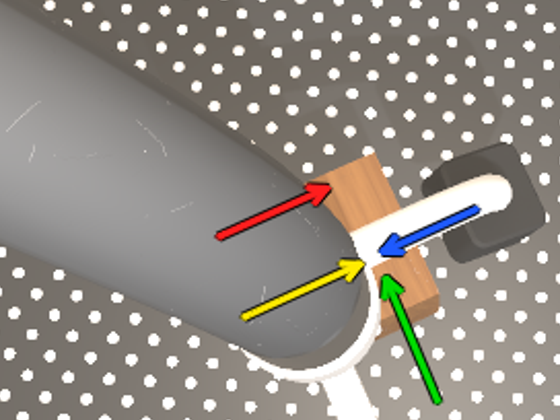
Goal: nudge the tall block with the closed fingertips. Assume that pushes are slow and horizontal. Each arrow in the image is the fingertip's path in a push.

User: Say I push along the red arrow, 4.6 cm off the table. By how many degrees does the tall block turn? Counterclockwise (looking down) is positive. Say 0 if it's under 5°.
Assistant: -18
